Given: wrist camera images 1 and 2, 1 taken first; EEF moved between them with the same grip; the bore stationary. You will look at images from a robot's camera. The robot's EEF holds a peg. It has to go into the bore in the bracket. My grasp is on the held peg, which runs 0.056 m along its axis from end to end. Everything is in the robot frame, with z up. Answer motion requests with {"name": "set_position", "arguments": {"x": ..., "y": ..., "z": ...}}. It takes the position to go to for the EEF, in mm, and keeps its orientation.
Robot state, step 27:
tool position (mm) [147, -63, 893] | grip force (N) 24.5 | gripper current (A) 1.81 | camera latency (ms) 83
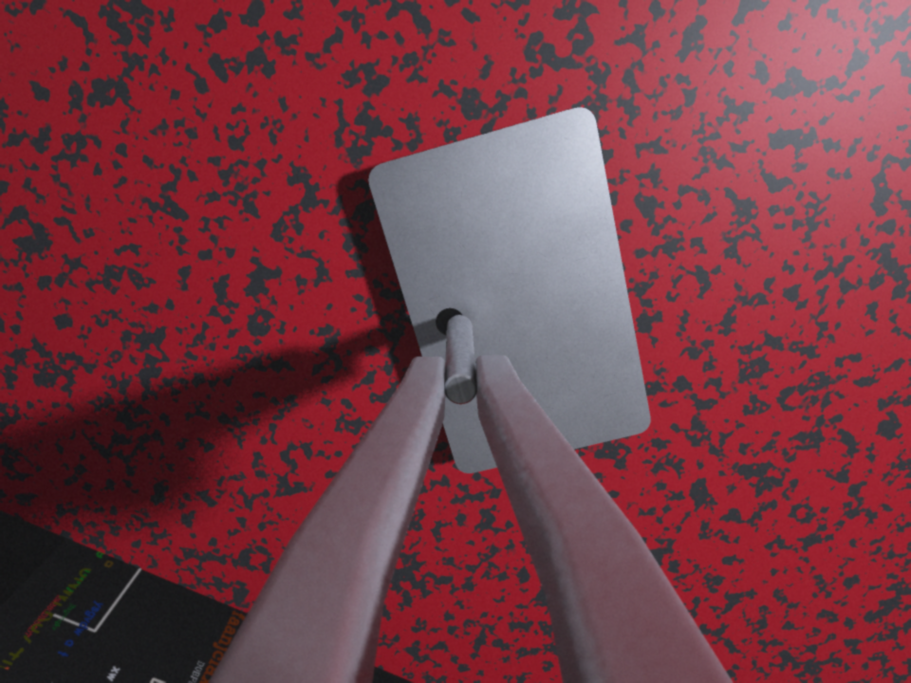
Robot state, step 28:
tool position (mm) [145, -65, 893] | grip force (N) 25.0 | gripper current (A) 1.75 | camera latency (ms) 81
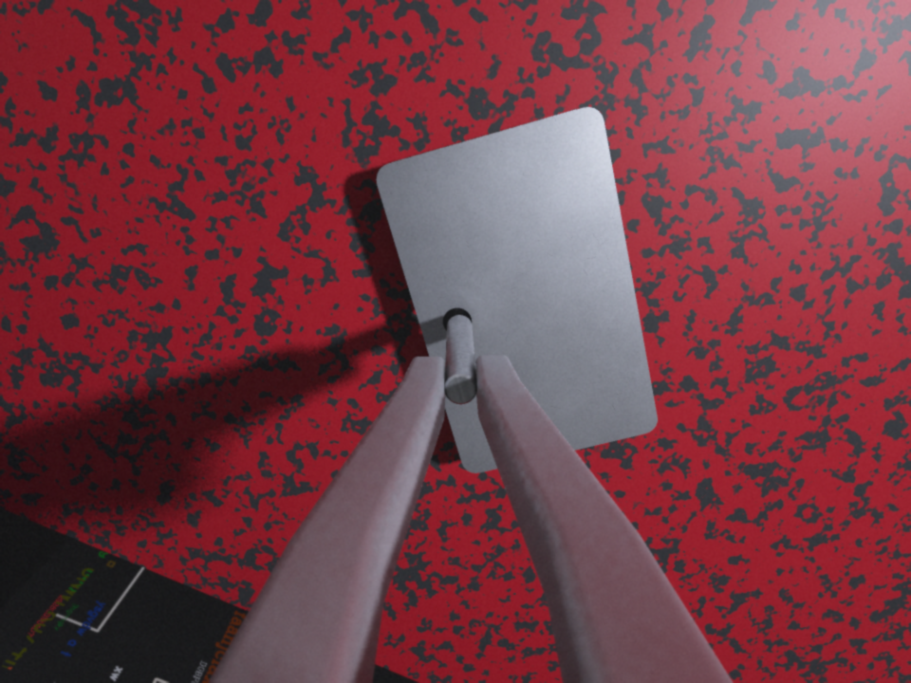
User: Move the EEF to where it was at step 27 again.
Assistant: {"name": "set_position", "arguments": {"x": 147, "y": -63, "z": 893}}

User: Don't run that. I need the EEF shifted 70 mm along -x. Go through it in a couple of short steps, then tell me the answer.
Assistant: Now at [145, -65, 893]
Move by [-70, 0, 0]
x: 145 - 70 = 75
y: -65 + 0 = -65
z: 893 + 0 = 893
Answer: {"name": "set_position", "arguments": {"x": 75, "y": -65, "z": 893}}
